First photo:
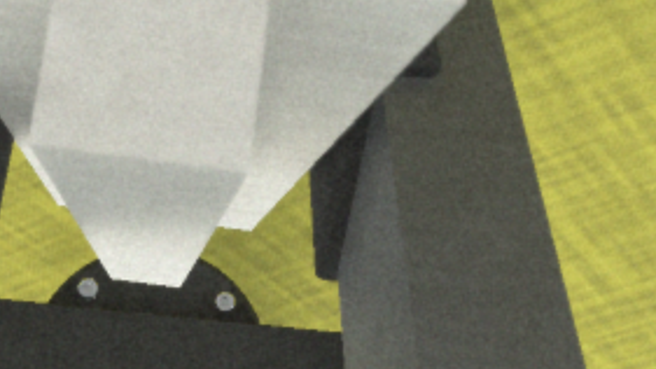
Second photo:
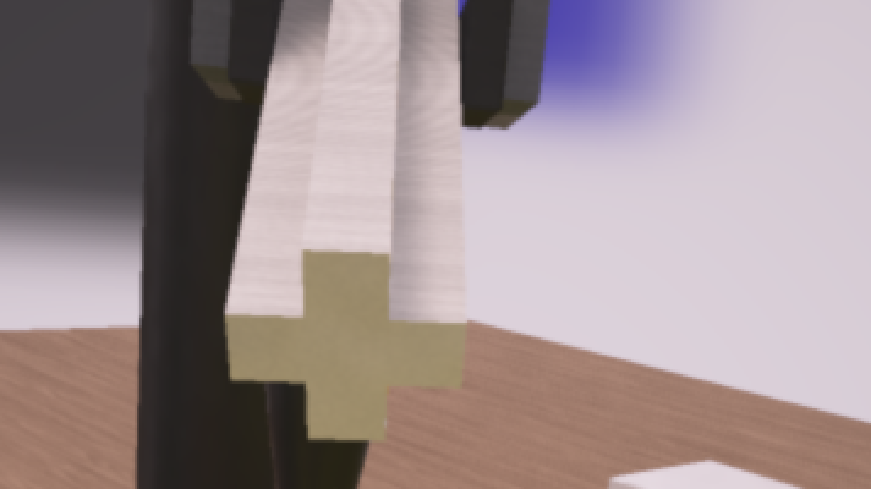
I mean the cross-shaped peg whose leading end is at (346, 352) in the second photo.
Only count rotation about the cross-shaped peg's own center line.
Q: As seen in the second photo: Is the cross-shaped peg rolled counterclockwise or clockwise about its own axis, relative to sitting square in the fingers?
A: counterclockwise
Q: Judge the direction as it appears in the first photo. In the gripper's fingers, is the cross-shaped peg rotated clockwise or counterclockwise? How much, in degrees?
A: 4° clockwise
